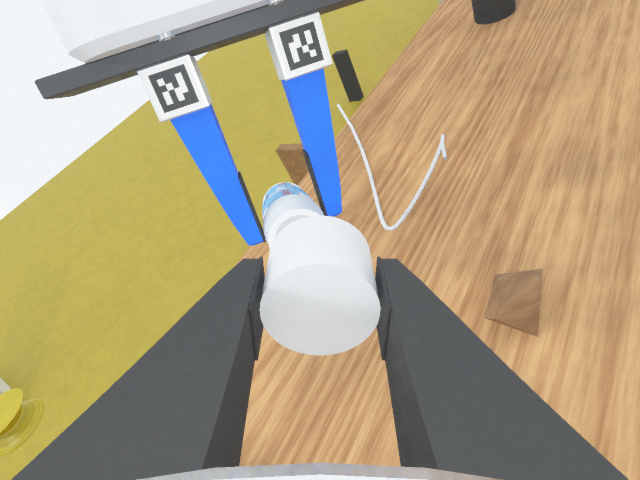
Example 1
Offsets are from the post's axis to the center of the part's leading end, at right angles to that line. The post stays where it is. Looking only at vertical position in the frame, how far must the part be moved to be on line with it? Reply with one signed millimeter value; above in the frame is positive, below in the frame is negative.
-1.8 mm

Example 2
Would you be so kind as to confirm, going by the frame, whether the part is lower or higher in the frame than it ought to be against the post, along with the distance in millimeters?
Higher, 1.8 mm

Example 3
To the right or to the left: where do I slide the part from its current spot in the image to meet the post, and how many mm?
To the left, 2.4 mm

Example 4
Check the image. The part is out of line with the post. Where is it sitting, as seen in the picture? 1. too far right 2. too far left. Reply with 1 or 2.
1

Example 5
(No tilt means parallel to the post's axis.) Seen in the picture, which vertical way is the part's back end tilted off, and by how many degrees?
Down, 19°

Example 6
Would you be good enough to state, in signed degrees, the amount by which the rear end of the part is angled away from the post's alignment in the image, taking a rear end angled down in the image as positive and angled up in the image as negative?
+19°

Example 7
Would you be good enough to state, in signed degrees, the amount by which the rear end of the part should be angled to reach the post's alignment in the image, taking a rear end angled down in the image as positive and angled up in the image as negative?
-19°

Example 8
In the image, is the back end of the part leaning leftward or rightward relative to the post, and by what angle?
Leftward, 7°

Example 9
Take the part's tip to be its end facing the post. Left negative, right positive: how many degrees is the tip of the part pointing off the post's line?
7°

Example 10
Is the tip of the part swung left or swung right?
It's swung right.
